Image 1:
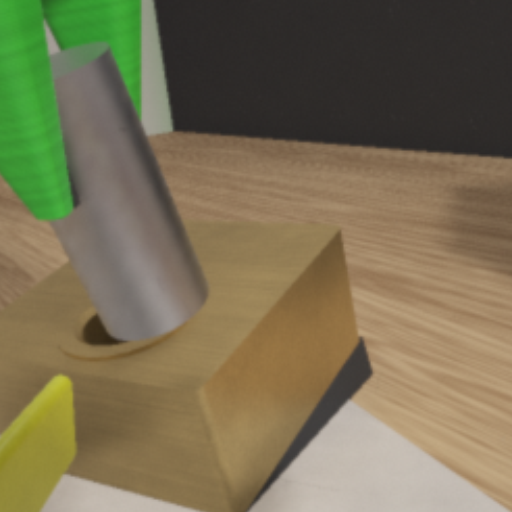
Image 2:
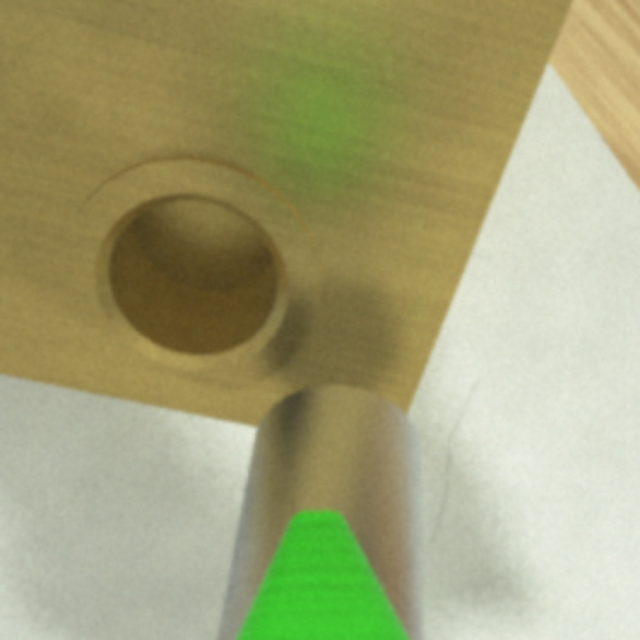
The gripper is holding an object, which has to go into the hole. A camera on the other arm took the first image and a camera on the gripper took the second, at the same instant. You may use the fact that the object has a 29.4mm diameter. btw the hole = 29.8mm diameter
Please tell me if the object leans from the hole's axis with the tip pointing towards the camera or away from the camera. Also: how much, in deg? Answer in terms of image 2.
Towards, 4.9°

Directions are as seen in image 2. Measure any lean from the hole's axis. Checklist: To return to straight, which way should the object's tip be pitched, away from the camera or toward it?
The tip should be pitched 4.9° away from the camera.

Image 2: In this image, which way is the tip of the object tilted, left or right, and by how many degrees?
Right, 3.8 degrees
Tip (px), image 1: (157, 305)
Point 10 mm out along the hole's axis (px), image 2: (185, 316)
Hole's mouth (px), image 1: (126, 315)
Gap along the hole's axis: 17 mm
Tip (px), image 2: (336, 451)
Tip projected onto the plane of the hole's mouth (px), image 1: (174, 356)
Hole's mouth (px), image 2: (192, 287)
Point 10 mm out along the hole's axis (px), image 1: (116, 287)

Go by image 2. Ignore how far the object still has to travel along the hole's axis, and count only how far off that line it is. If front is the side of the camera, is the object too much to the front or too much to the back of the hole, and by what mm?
Too much to the back, 20 mm.

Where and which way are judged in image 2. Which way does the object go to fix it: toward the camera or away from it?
Toward the camera, 20 mm.
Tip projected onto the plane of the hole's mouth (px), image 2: (334, 397)
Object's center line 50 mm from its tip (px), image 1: (73, 128)

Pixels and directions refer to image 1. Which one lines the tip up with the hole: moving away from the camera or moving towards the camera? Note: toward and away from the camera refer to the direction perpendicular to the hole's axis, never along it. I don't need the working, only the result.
Away
